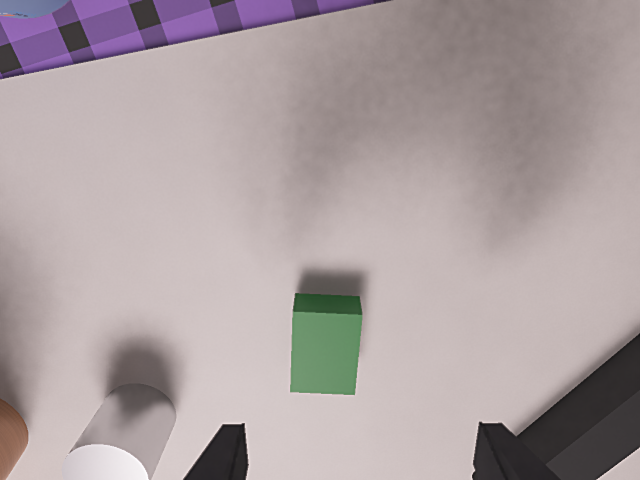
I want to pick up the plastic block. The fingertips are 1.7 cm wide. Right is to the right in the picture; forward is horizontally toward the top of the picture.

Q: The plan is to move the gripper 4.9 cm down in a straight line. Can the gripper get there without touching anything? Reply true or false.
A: true
